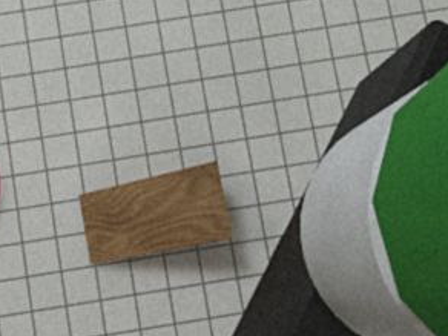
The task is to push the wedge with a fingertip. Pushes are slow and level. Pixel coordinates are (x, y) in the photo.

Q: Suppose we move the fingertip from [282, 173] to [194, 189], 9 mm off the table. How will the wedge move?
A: It slides, and turns counterclockwise by about 10° (seen from above).
